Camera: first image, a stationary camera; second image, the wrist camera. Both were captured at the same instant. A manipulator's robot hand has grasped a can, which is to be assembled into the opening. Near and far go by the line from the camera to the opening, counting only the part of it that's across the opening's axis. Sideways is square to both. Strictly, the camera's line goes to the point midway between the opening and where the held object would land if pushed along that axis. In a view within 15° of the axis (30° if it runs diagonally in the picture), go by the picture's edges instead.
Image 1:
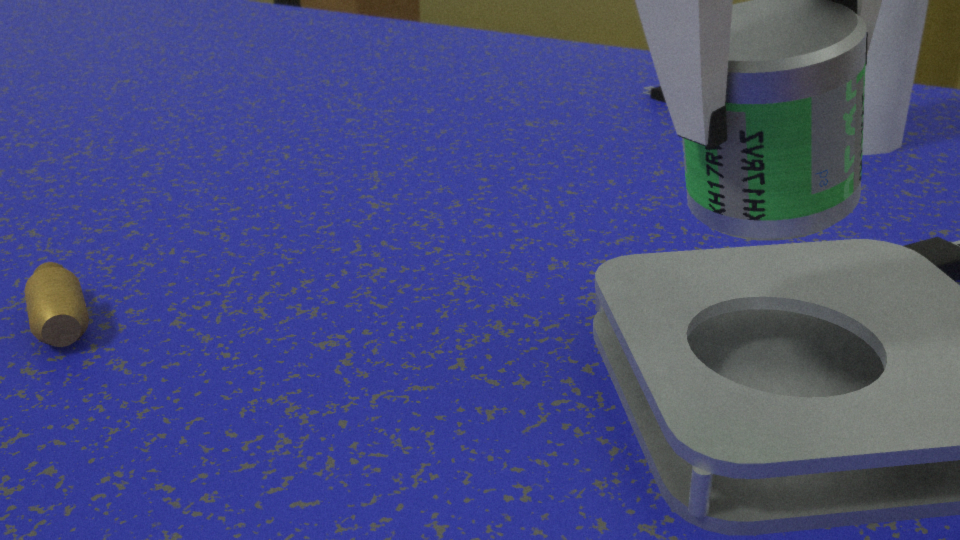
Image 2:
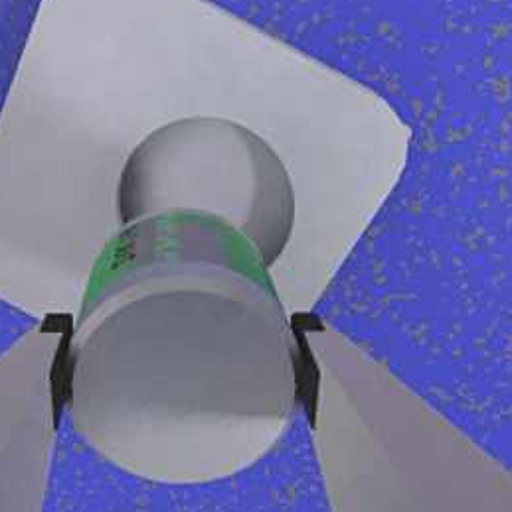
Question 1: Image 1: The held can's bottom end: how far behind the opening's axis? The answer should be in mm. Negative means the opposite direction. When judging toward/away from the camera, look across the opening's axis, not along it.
6.2
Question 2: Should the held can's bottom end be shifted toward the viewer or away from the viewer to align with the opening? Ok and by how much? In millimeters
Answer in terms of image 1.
toward, 6.2 mm
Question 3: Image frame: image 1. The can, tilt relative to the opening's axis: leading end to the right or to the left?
right
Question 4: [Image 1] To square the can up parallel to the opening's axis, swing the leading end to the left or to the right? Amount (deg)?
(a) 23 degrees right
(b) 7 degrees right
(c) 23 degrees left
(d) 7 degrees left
d
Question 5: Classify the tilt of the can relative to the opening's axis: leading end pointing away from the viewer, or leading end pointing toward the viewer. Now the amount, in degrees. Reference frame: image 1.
away, 9 degrees
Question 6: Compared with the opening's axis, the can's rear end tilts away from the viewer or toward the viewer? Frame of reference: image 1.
toward
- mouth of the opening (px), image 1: [784, 342]
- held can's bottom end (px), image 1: [771, 199]
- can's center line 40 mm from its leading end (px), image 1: [768, 62]
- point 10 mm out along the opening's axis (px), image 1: [788, 311]
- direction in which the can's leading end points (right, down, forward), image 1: [0.19, 0.82, 0.54]
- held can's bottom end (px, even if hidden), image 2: [178, 291]
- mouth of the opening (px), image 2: [202, 209]
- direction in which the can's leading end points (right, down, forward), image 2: [0.00, -0.38, 0.92]
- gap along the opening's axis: 40.4 mm
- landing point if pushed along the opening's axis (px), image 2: [203, 242]
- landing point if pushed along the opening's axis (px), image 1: [755, 327]
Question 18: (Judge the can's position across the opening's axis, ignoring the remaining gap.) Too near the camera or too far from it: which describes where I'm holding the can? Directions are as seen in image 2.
Too far from it.
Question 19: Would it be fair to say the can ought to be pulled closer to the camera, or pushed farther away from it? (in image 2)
pulled
